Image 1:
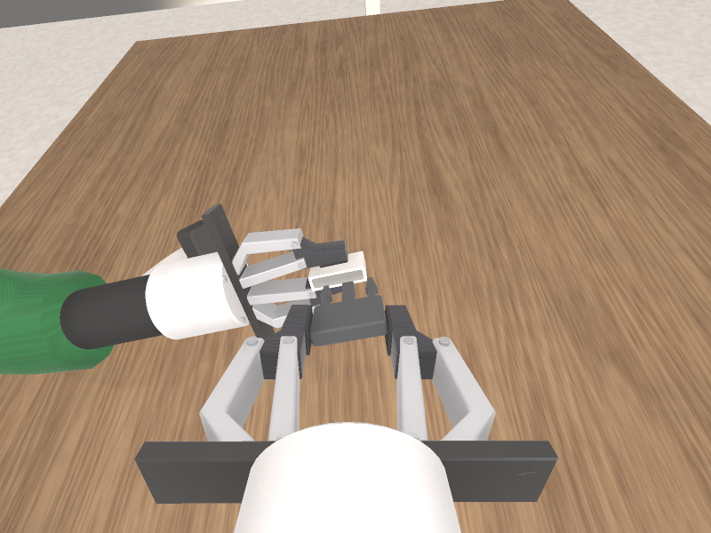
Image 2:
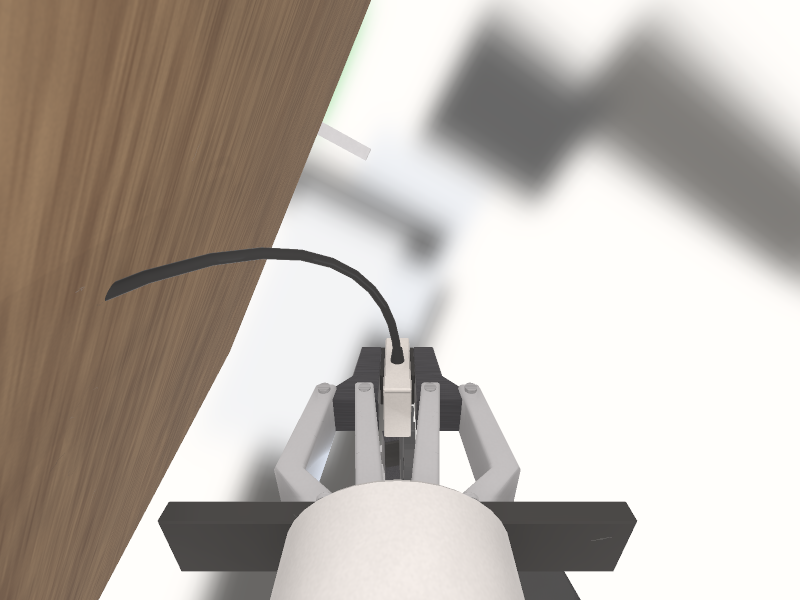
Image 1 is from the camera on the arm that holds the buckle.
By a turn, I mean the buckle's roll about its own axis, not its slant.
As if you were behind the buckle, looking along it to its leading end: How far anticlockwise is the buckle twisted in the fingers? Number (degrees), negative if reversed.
12
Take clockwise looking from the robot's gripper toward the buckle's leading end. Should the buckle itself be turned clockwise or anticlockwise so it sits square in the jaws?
clockwise
